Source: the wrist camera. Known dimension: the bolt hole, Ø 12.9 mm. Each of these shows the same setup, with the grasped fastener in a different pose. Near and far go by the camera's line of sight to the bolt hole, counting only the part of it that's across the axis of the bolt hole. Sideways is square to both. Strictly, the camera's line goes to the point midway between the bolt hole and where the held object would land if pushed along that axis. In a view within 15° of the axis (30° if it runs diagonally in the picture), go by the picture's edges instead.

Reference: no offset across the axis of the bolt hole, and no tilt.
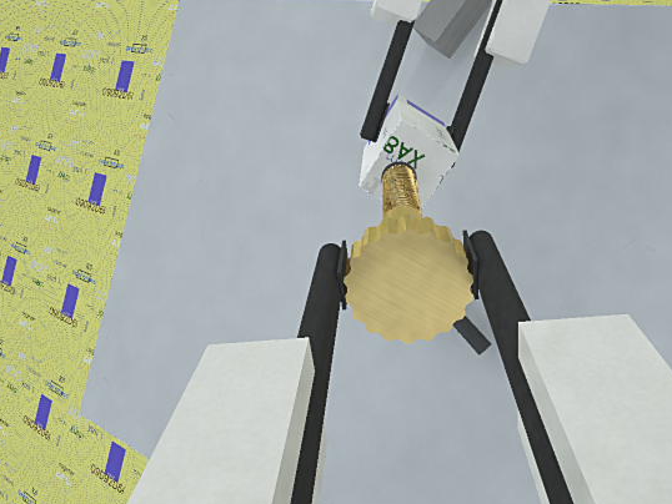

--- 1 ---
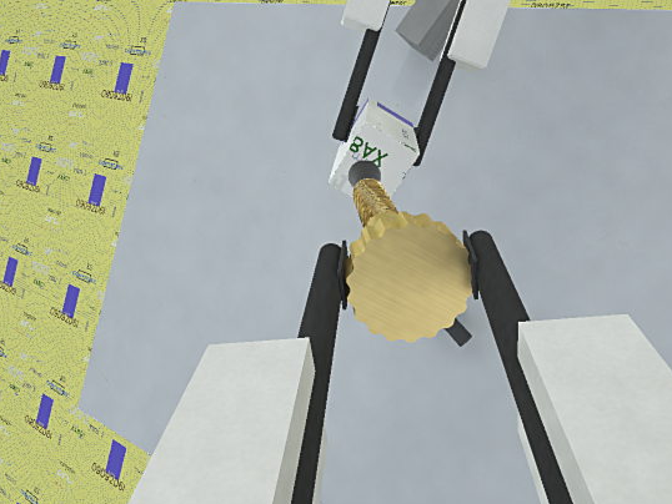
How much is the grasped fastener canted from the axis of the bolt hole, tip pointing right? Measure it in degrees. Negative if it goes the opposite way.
-8
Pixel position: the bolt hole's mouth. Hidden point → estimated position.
[364, 176]

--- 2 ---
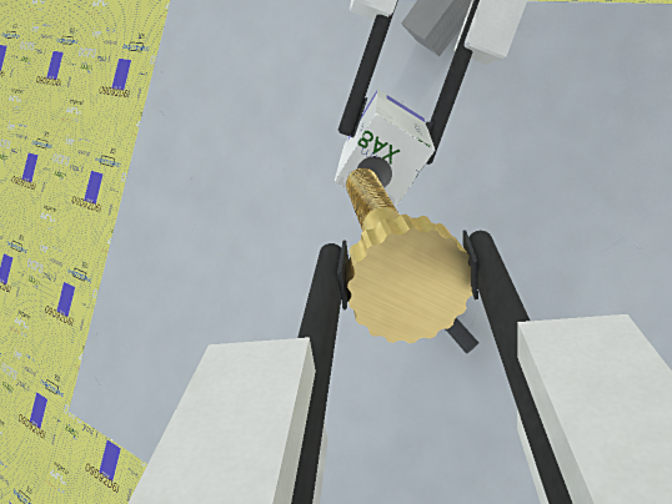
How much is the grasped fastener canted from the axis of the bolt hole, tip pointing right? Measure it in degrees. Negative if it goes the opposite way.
-10
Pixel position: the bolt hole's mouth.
[374, 173]

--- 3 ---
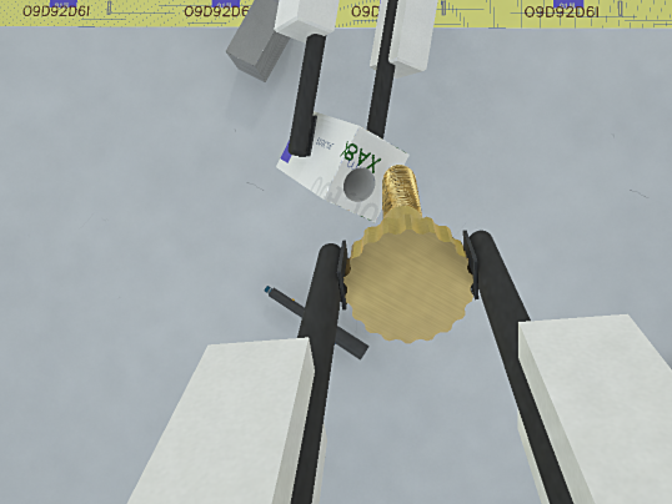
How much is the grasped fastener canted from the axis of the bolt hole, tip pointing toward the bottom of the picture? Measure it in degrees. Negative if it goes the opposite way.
-17
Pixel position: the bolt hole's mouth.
[359, 184]

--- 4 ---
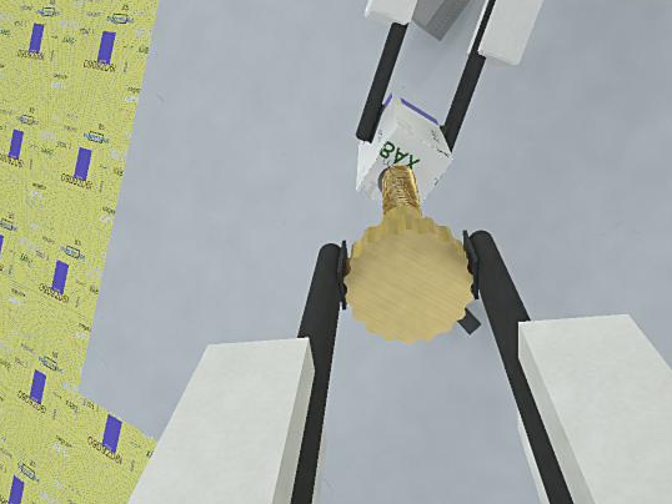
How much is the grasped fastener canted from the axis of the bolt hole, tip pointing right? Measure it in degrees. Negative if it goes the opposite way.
1
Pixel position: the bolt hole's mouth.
[394, 182]
